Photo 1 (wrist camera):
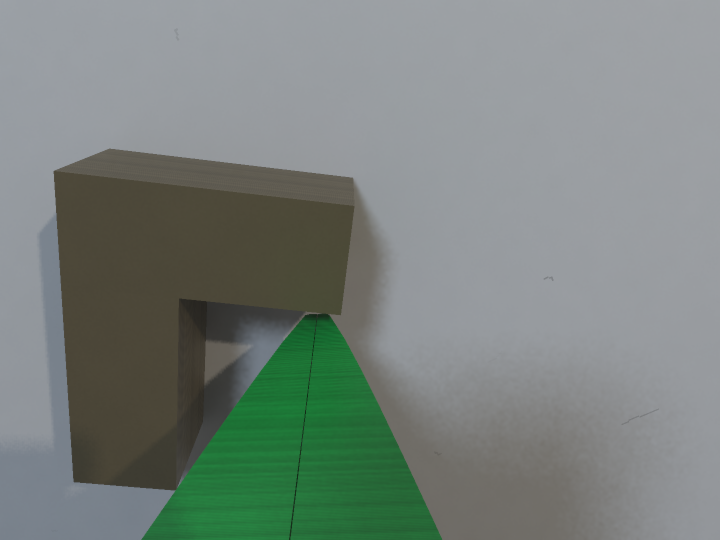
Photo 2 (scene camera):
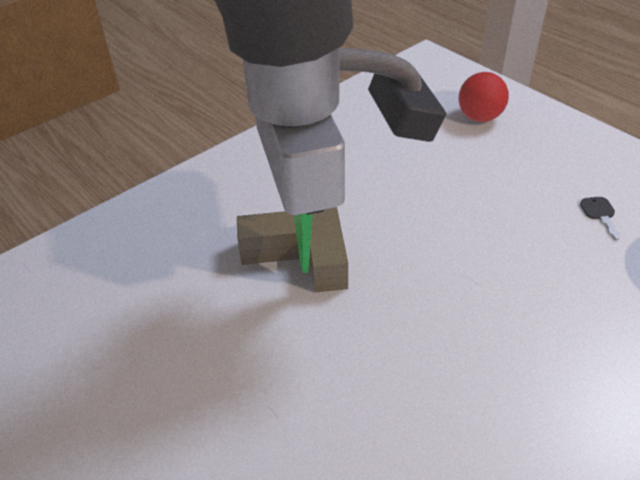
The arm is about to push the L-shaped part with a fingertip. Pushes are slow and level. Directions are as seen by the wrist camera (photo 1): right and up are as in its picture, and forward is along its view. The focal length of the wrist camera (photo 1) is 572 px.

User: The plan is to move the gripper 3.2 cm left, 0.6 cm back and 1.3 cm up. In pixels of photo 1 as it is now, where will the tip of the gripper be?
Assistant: (198, 273)

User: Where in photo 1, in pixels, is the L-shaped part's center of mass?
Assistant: (182, 294)

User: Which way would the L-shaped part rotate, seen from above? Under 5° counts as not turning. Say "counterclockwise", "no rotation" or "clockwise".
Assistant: counterclockwise
